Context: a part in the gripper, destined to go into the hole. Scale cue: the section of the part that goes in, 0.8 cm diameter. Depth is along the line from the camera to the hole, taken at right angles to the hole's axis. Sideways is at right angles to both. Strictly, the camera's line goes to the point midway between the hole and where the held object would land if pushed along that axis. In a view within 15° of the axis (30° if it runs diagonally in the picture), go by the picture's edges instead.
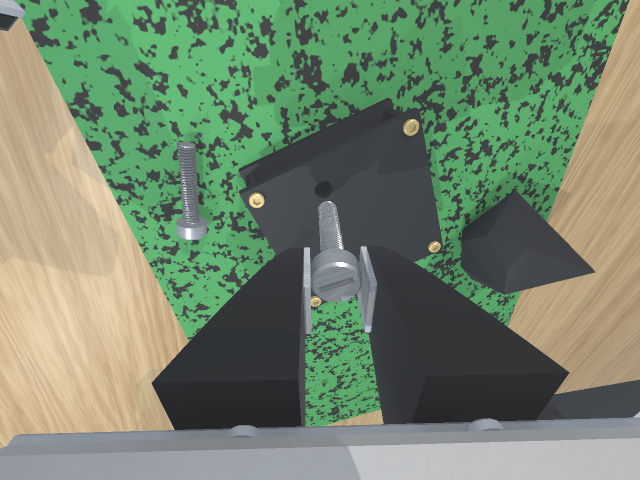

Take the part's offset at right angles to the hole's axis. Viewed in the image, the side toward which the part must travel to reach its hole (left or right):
Right
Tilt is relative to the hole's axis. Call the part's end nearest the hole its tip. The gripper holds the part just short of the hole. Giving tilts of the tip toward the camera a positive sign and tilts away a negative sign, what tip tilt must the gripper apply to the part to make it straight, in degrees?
+5.6°
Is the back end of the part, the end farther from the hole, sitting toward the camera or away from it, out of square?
Toward the camera
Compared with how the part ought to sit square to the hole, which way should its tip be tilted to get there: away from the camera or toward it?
Toward it
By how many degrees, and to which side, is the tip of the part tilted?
9.7° to the right
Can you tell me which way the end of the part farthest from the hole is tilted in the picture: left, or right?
Left
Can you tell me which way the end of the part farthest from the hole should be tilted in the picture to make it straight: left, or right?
Right
